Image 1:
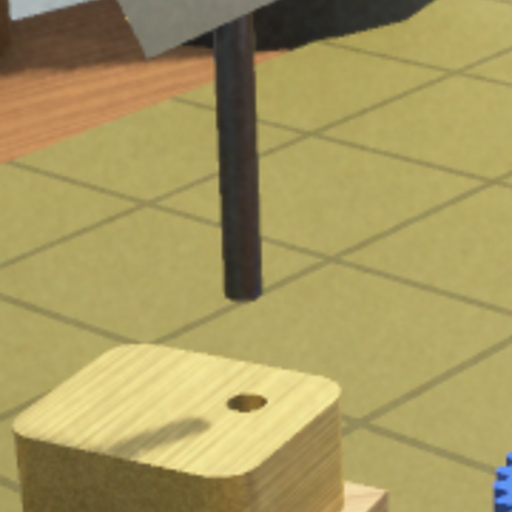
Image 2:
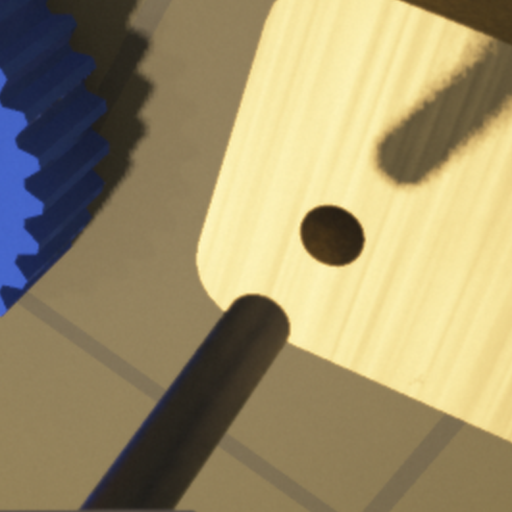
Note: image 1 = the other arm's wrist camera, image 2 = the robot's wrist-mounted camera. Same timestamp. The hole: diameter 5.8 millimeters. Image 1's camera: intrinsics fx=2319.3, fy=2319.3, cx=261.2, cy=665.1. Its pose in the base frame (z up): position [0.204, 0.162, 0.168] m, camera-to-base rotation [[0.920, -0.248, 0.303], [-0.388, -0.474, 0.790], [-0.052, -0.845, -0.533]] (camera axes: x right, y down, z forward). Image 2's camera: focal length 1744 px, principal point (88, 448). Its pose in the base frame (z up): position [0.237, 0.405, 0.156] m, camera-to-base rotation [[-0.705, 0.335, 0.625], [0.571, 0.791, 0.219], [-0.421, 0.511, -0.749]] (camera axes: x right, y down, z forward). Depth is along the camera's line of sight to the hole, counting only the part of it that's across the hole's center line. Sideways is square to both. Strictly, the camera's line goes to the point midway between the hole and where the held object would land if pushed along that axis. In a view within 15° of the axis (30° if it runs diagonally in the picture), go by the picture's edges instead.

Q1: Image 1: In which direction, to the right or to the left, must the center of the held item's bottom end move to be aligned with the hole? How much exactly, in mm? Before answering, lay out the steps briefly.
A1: Tip at (243, 297), hole at (246, 402)
Gap along the axis ≈ 15.7 mm
Pushed straight in, it lands at (250, 403)
Its miss has a component of 3.5 px to the right
Scale that way ≈ 7.22 px/mm
Offset = 3.5 / 7.22 = 0.5 mm
Answer: 0.5 mm left
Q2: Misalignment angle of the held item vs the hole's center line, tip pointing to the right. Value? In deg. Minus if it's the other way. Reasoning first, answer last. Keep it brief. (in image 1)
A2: Tip at (243, 297)
30 mm back along its center line: (235, 75)
If it were straight, that would be at (230, 79)
The difference has a component of 4.7 px to the right
At about 7.8 px/mm, that's 4.7 / 7.8 = 0.6 mm
Its rear end leans asin(0.6 / 30) = 1° that way, so its tip points to the left
Answer: -1
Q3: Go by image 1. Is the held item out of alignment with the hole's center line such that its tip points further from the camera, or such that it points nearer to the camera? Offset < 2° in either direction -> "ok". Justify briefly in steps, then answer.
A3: If it were straight, the held item would be seen about 67° from end-on
It's seen about 70° from end-on
Its rear end leans 70 - 67 = 3° further from the camera, so its tip points nearer to the camera
Answer: nearer
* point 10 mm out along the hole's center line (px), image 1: (242, 336)
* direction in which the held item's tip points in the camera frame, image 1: [0.03, 0.87, 0.49]
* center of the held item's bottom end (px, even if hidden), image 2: (261, 319)
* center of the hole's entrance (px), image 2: (332, 235)
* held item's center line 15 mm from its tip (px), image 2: (186, 424)
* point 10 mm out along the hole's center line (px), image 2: (292, 288)
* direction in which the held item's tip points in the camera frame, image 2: [0.42, -0.56, 0.72]
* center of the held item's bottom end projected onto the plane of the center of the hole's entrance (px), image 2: (326, 234)
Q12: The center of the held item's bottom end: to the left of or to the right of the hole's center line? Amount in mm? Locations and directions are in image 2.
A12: 0.5 mm left
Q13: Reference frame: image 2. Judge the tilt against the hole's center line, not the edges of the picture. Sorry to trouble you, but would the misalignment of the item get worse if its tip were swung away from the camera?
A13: No
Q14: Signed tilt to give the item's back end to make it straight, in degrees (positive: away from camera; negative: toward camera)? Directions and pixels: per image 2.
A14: -3°
